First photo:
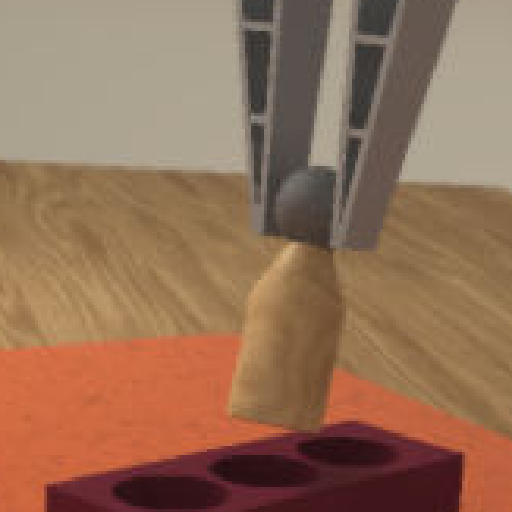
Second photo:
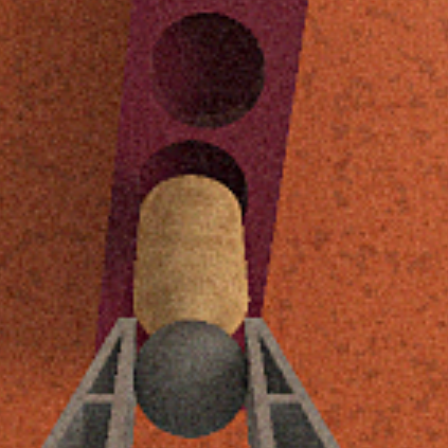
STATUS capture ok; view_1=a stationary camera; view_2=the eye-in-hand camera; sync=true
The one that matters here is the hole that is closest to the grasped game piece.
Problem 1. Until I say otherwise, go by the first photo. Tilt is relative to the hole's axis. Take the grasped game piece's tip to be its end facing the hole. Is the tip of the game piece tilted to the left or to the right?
The tip is tilted to the left.
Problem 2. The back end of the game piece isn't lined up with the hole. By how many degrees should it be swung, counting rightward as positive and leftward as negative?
-9°
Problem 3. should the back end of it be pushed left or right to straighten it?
left
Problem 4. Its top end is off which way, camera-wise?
Away from the camera.
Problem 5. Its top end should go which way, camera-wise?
Toward the camera.
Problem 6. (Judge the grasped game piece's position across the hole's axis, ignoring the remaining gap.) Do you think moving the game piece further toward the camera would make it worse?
No
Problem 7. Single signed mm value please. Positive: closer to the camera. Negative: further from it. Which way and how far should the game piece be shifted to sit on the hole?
1.8
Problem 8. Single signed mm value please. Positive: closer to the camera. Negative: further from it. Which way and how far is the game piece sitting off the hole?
-1.8
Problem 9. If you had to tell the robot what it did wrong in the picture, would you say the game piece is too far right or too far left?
I'd say it's too far right.
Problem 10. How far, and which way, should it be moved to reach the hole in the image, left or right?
1.4 mm left
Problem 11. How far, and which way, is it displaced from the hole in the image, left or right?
1.4 mm right
